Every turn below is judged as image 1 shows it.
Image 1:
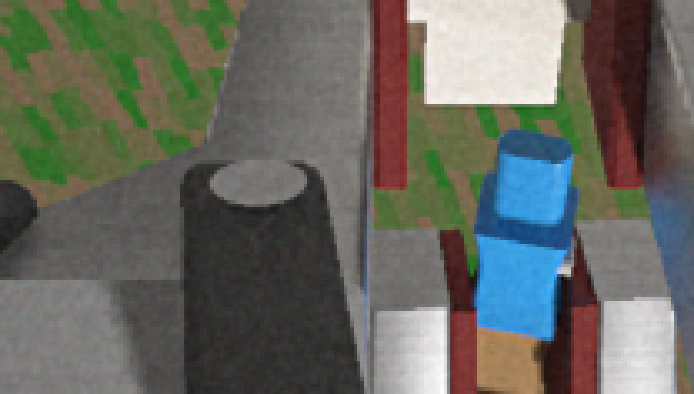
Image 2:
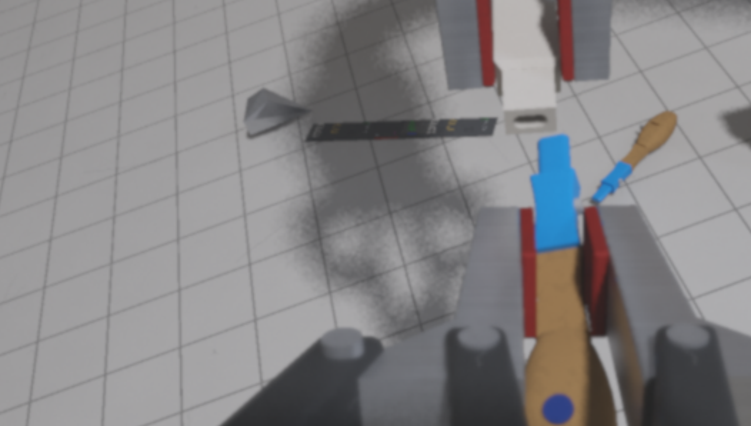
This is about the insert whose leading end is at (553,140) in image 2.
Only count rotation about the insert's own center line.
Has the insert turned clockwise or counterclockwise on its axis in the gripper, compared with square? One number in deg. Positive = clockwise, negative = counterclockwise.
15
